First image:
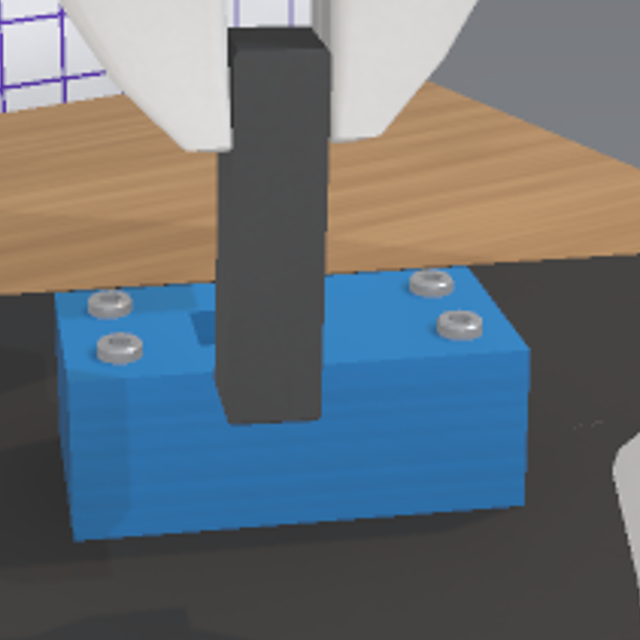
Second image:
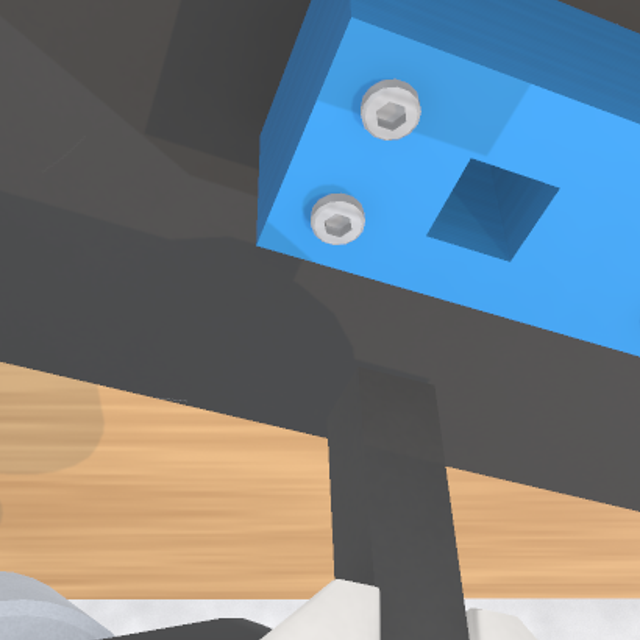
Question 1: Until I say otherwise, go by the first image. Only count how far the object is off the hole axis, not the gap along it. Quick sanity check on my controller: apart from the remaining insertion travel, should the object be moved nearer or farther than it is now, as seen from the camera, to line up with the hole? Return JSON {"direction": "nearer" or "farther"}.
{"direction": "farther"}

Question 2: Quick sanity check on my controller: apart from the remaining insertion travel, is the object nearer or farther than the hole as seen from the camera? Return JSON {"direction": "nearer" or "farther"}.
{"direction": "nearer"}

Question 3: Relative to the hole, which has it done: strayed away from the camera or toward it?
toward

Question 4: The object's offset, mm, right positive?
2.9 mm

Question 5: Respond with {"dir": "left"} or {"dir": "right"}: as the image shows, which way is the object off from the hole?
{"dir": "right"}

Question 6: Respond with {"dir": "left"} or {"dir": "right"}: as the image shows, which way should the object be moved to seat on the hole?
{"dir": "left"}
